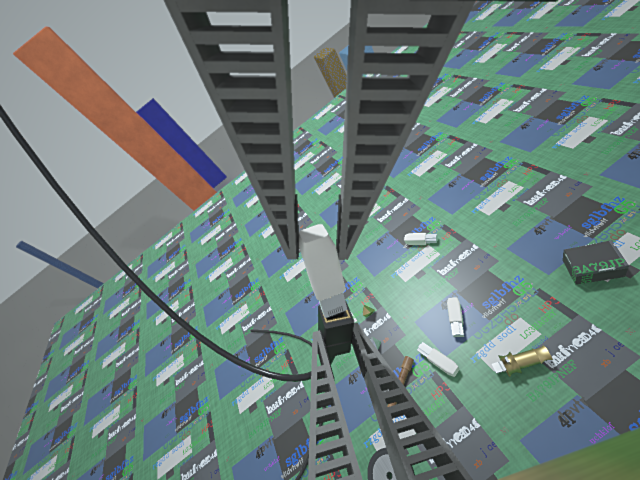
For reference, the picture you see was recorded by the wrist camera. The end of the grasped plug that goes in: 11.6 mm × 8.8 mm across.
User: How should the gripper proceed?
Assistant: Swing the grasped plug's rear end 13° right and 4° toward the camera, pivoting on its leading end. Shift the grasped plug 1.0 mm right and 7.1 mm away from the camera. Then guide it straight in.
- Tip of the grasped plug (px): (334, 309)
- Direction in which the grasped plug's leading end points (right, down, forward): [0.21, 0.81, 0.54]
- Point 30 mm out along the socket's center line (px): (338, 273)
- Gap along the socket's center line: 12.2 mm
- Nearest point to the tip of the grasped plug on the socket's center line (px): (336, 298)
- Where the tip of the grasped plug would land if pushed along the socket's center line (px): (333, 324)
